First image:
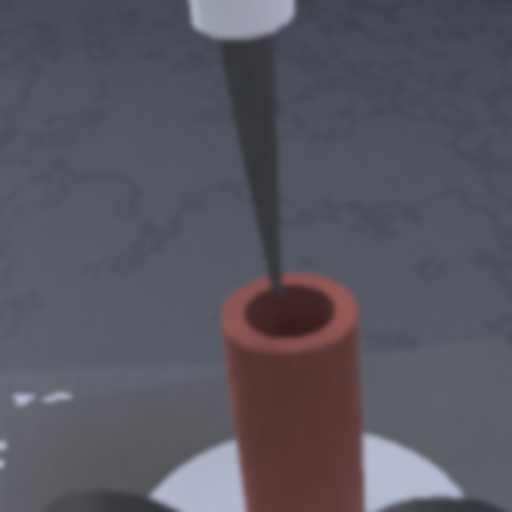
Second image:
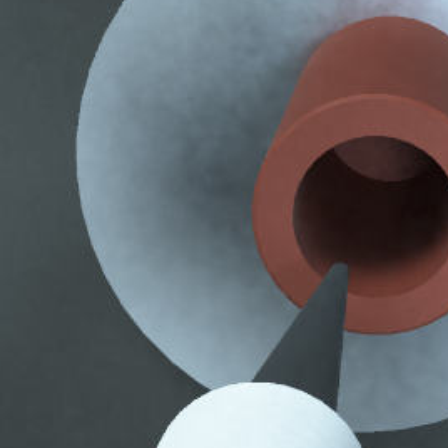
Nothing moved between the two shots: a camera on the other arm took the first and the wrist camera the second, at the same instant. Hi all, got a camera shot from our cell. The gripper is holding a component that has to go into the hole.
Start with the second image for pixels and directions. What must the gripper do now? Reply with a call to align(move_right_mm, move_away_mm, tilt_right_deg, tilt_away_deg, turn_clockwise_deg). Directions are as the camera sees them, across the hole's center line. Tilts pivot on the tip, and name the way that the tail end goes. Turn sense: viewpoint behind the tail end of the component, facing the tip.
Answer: align(2.5, -3.7, 3, -1, 0)
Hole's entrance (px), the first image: (289, 310)
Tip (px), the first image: (277, 291)
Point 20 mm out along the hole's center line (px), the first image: (282, 209)
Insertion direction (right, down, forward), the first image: [-0.02, 0.82, 0.57]
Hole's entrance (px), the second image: (376, 217)
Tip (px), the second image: (339, 271)
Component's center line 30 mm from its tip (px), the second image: (297, 386)
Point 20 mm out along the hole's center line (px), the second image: (367, 279)
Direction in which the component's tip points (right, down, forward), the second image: [0.05, -0.28, 0.96]
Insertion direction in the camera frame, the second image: [0.00, -0.28, 0.96]
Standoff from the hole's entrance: 6.9 mm
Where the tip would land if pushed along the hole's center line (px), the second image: (343, 251)
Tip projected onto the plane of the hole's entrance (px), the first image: (280, 325)
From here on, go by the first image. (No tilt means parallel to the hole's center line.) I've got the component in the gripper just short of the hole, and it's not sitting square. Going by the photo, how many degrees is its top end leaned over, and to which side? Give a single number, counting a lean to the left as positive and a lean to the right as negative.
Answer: 3°
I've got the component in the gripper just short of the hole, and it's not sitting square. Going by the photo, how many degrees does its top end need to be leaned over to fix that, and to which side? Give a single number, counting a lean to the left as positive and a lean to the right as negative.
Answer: -3°
